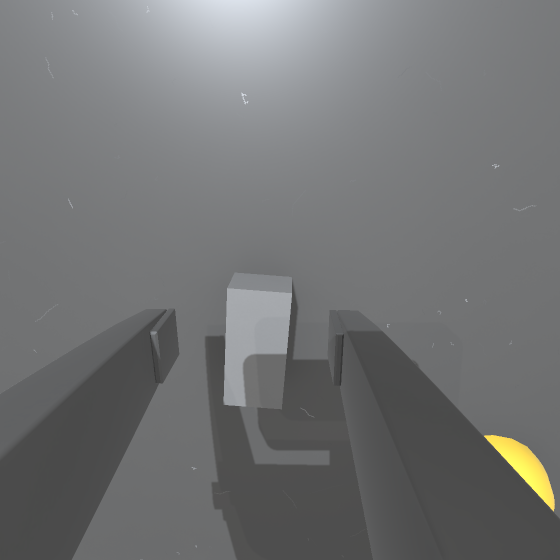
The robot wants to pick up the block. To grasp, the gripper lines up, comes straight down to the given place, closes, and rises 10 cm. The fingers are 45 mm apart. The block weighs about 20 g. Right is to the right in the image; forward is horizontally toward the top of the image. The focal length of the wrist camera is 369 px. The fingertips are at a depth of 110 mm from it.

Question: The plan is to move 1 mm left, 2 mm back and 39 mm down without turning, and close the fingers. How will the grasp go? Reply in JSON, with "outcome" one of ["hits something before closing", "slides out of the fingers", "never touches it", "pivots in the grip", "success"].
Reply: {"outcome": "success"}

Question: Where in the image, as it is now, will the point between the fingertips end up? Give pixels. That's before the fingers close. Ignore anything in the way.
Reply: (259, 293)

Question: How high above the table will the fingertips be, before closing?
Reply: 5 mm
